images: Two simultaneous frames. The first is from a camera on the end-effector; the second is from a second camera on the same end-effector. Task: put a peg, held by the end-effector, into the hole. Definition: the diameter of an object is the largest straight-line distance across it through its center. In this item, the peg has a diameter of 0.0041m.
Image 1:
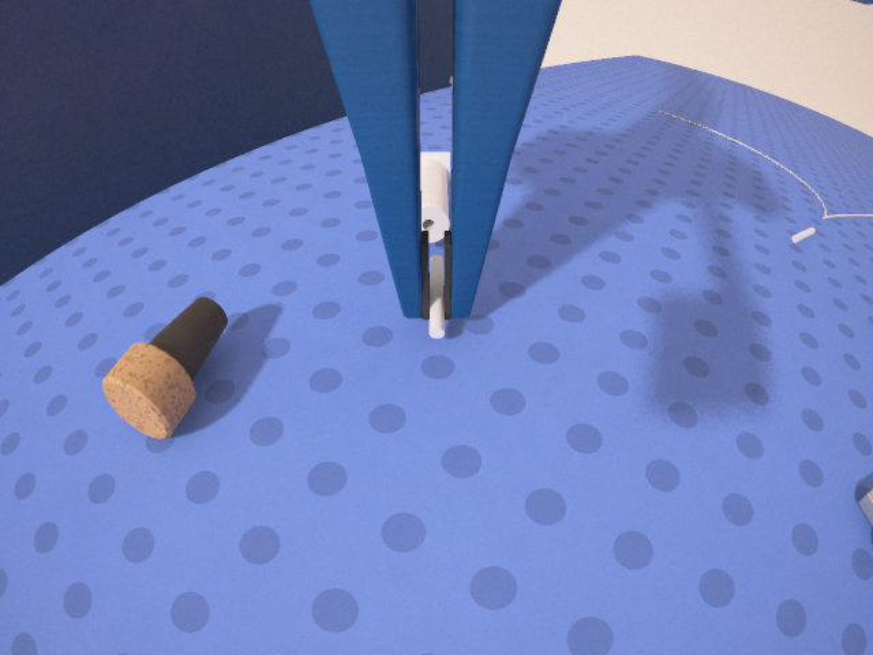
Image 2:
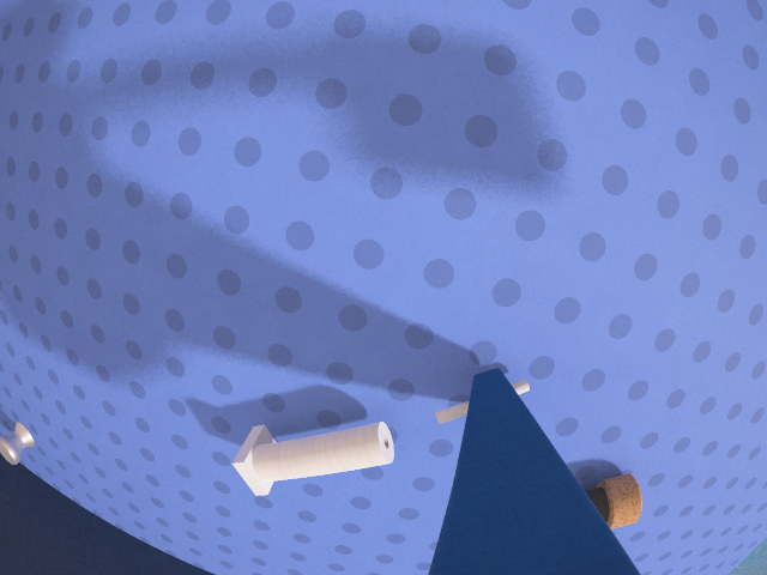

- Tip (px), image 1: [436, 259]
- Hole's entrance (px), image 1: [428, 225]
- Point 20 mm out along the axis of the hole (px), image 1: [427, 255]
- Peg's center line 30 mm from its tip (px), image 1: [436, 332]
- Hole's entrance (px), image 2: [386, 442]
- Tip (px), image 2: [437, 418]
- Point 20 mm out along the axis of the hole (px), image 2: [446, 428]
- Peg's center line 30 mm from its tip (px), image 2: [525, 385]
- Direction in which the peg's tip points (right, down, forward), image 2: [-0.93, 0.35, 0.08]
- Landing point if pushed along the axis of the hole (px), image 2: [384, 431]
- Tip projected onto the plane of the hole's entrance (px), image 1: [436, 232]
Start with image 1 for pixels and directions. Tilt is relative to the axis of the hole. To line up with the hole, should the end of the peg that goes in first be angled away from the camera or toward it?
away
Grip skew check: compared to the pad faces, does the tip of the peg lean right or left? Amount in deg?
0°
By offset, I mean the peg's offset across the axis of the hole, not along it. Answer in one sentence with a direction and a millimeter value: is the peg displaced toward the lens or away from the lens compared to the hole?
It is displaced 3 mm away from the lens.
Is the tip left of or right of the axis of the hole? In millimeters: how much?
Right, 3 mm
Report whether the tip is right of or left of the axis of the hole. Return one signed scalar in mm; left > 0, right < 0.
-3
